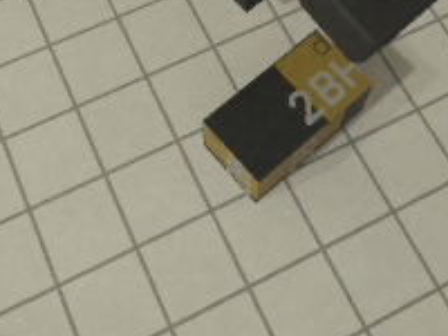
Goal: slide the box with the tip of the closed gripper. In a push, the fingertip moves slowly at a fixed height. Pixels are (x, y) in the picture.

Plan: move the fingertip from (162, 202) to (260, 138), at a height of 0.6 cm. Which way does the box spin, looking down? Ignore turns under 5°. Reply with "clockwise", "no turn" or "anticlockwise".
no turn
